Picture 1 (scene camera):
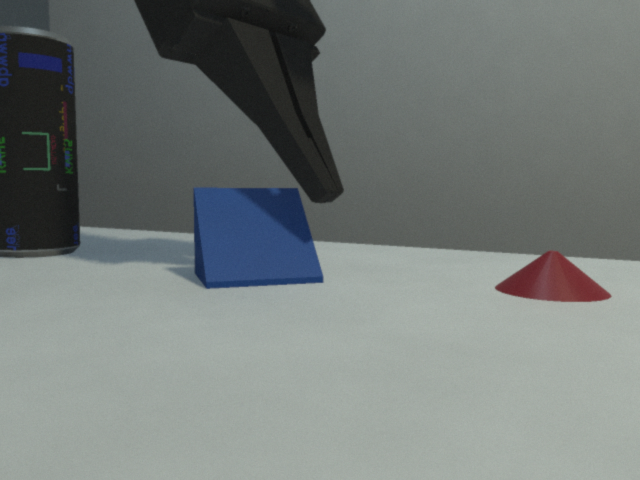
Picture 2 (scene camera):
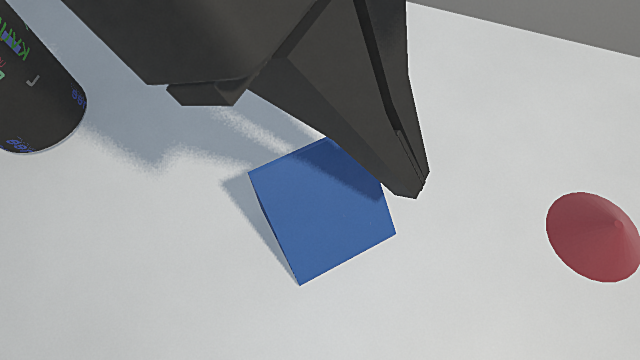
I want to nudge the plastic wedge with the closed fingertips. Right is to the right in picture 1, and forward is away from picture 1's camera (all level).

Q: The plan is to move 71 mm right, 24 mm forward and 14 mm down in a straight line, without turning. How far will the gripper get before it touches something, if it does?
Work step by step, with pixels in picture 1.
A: Path of the gripper's tip: (329, 198) to (464, 224)
Height above the table: 39 mm to 25 mm
Nothing is in the way.
Answer: All the way
